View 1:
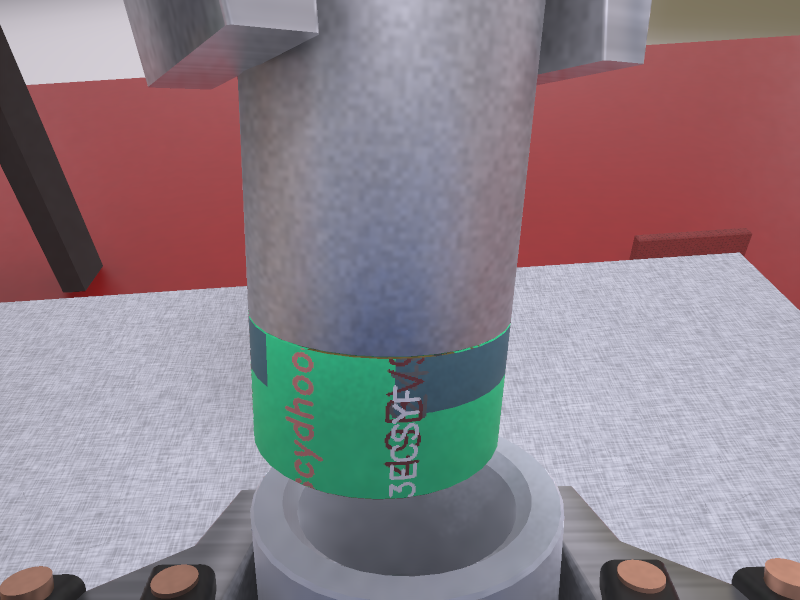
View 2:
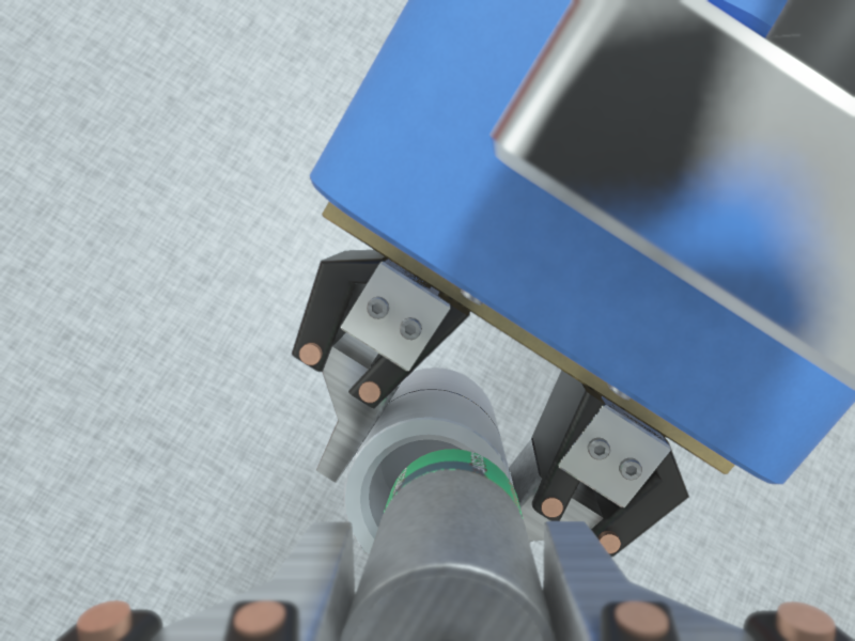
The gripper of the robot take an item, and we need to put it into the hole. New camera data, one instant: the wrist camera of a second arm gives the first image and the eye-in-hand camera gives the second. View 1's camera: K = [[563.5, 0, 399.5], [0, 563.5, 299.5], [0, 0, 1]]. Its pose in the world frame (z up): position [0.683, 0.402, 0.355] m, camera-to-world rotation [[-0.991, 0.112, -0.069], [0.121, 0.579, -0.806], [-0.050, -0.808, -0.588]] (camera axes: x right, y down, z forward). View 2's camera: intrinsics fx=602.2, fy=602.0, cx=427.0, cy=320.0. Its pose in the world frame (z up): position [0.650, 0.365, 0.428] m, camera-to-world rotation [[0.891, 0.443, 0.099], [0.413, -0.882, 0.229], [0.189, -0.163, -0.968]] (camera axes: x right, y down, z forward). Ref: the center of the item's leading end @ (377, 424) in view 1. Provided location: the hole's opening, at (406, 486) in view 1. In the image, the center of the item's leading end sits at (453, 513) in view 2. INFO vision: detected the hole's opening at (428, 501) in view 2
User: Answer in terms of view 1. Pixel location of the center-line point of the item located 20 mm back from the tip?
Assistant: (383, 244)
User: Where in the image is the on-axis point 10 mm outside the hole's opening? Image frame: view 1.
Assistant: (405, 411)
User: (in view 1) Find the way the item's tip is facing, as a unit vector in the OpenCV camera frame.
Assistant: [-0.04, 0.95, 0.31]
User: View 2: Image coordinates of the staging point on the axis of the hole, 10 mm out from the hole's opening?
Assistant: (426, 522)
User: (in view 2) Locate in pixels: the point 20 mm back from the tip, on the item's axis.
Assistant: (451, 559)
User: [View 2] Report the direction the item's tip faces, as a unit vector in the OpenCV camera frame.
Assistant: [0.05, -0.05, 1.00]
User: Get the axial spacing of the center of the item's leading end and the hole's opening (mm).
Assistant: 10.8
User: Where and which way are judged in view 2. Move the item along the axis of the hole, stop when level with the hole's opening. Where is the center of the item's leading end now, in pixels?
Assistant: (452, 491)
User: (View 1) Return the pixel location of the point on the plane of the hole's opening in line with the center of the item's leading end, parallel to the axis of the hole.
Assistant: (379, 511)
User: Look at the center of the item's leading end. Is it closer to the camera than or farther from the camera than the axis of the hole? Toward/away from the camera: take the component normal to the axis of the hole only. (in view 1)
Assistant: closer
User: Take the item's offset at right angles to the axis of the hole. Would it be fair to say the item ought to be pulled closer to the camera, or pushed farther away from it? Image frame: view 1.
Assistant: pushed
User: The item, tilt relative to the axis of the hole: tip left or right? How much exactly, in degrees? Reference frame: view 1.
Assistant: 3 degrees left
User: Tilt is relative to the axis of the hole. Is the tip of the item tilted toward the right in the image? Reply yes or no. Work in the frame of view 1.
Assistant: no
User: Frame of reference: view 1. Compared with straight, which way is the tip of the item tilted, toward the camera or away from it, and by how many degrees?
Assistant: Away from the camera, 3°
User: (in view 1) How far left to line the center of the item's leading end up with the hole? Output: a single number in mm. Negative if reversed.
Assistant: -3.2
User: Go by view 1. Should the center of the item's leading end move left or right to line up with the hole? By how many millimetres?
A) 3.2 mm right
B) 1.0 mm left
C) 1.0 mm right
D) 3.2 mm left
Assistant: A
